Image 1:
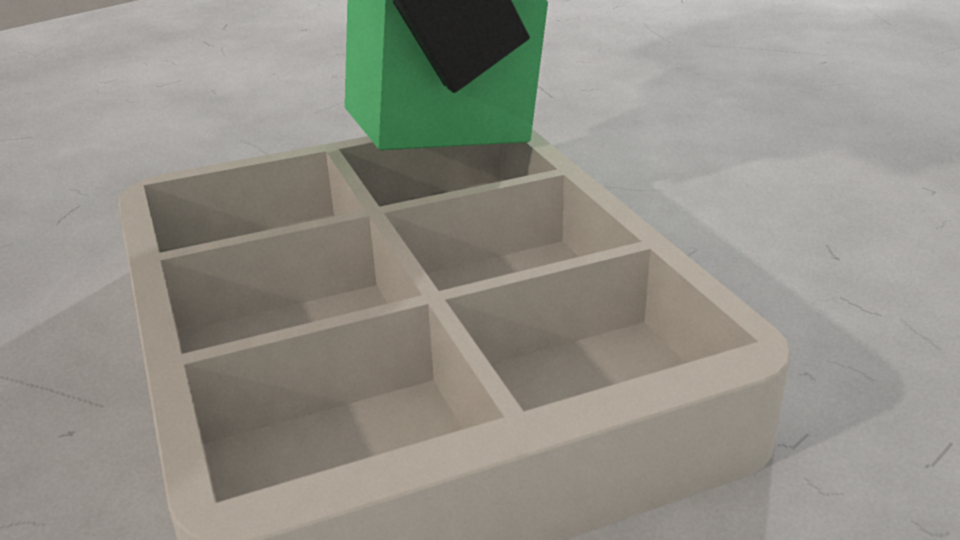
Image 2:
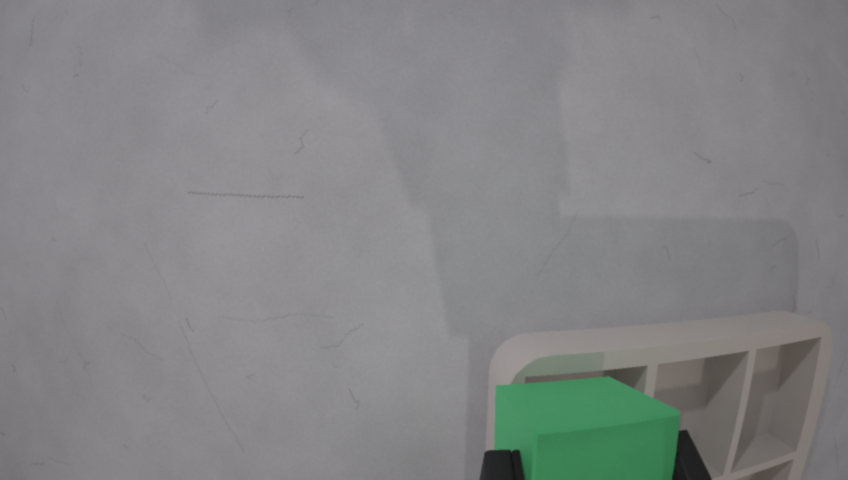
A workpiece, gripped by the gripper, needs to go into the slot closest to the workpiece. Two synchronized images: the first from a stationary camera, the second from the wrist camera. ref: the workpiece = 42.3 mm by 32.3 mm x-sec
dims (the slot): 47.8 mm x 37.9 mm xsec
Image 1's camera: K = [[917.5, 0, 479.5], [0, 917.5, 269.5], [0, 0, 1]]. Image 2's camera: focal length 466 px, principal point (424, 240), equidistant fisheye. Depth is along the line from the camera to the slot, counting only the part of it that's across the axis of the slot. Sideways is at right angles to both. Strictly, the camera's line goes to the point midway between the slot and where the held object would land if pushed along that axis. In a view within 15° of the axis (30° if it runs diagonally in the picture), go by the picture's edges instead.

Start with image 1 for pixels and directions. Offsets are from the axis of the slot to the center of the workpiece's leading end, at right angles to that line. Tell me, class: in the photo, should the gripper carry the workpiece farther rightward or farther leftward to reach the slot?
It should carry it farther rightward.
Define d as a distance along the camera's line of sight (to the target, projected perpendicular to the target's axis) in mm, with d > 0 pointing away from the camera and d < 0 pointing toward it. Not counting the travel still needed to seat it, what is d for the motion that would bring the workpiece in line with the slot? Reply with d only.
-11.4
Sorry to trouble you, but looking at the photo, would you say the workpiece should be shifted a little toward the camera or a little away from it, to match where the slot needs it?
toward
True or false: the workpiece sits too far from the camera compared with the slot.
True
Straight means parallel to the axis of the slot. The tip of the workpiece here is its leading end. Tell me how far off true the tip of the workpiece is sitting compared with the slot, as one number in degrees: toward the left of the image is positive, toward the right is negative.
7.3°
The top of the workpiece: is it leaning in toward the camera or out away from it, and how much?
Out away from the camera, 3.2 degrees
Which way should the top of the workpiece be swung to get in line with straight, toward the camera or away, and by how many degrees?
Toward the camera, 3.2°
